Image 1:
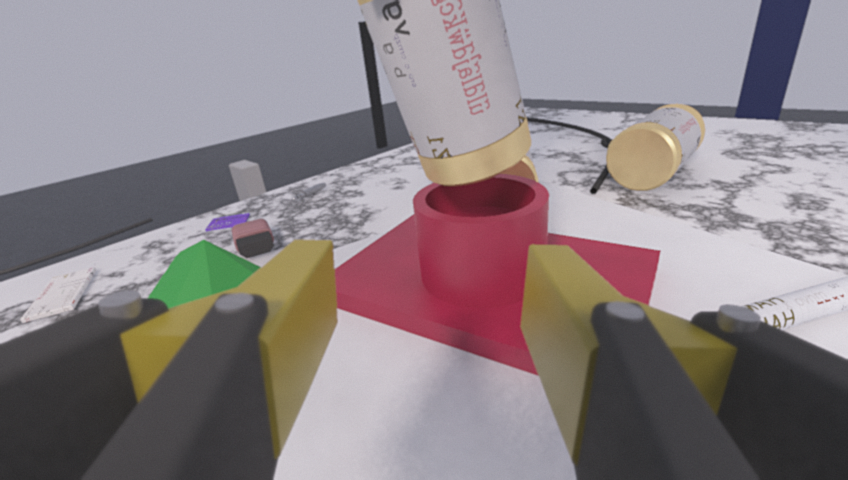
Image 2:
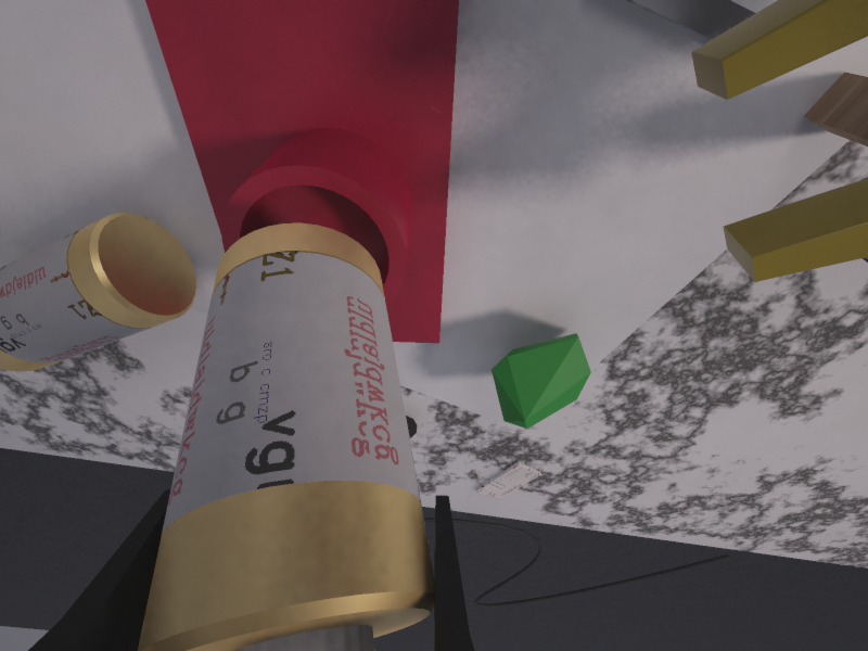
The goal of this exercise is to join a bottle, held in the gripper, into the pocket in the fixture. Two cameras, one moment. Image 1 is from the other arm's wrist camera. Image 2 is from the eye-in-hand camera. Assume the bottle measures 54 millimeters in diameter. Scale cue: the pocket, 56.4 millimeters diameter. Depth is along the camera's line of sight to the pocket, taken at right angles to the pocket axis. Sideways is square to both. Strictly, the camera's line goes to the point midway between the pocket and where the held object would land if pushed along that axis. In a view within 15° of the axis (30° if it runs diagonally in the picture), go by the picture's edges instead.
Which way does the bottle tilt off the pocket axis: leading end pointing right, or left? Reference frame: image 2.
left
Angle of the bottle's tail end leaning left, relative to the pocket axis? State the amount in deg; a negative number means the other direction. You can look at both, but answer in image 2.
-15
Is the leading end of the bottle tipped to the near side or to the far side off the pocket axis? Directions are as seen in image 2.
near side
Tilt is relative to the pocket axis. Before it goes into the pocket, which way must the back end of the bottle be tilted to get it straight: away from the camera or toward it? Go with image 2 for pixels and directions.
The back end must be tilted 2° toward the camera.
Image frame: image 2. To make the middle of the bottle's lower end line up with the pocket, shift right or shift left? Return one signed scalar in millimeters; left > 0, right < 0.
0.2
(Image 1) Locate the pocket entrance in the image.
(479, 194)
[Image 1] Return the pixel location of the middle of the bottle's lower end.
(477, 159)
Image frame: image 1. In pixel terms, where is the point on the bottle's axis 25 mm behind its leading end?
(462, 111)
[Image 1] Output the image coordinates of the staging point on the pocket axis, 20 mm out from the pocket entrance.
(477, 156)
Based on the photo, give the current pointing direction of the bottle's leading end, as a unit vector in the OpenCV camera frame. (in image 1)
[0.33, 0.79, 0.51]
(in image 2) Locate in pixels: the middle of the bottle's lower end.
(303, 285)
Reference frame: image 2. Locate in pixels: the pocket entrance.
(315, 257)
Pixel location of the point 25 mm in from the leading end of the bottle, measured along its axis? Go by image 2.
(303, 340)
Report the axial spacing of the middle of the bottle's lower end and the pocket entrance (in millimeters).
19.0 mm
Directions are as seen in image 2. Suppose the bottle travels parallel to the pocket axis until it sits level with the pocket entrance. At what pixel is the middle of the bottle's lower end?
(316, 257)
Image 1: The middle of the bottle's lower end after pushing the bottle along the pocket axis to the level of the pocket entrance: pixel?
(479, 194)
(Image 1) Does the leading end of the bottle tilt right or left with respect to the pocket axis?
right
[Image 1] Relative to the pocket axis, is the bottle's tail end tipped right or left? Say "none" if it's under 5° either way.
left
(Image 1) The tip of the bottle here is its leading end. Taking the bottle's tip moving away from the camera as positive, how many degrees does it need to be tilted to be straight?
-7°
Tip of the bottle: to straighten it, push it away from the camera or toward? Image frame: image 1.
Toward
